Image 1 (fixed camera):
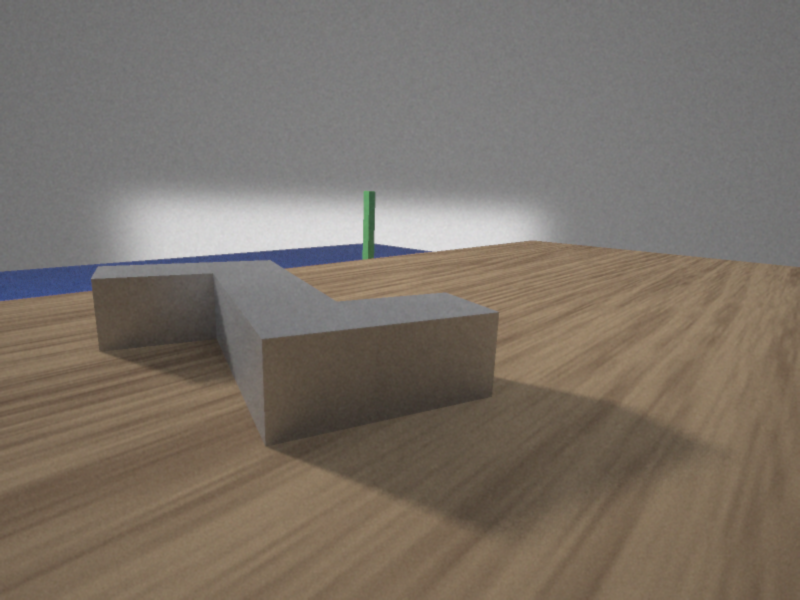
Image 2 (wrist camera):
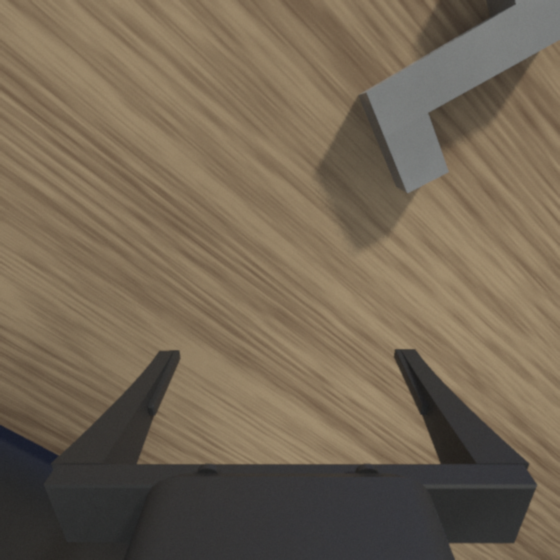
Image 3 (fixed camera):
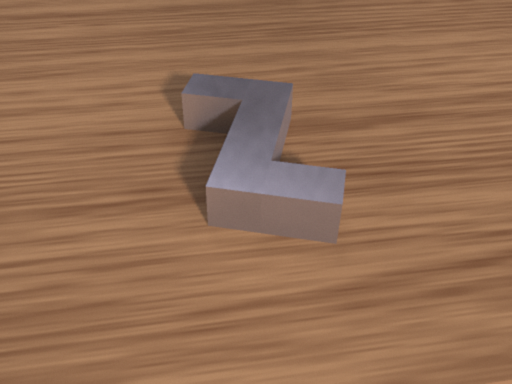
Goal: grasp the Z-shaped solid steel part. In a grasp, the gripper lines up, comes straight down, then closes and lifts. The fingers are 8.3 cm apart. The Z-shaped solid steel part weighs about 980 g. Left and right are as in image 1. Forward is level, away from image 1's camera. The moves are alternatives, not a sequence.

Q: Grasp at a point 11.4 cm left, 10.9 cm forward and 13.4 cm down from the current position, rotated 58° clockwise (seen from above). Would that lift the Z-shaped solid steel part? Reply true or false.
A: true

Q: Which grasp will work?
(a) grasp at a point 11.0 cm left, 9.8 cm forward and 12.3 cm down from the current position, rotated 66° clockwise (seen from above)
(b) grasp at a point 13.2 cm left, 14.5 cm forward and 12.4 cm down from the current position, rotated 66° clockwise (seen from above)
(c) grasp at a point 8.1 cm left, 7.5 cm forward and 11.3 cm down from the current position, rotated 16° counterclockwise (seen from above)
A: (a)
